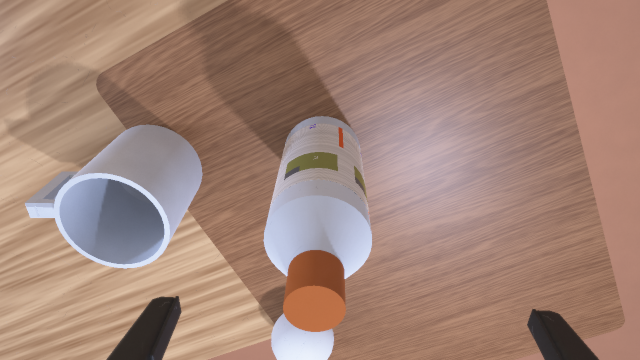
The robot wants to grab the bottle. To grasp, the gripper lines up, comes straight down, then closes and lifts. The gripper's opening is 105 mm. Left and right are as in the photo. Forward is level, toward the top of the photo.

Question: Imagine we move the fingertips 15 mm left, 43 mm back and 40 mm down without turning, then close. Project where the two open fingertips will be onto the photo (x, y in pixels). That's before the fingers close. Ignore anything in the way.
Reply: (189, 310) and (434, 318)

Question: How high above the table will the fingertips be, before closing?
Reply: 173 mm

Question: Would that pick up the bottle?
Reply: No.

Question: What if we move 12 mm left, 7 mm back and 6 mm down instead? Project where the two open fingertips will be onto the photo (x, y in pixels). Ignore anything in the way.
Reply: (152, 305) and (479, 317)

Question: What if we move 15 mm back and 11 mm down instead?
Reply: (197, 313) and (506, 325)
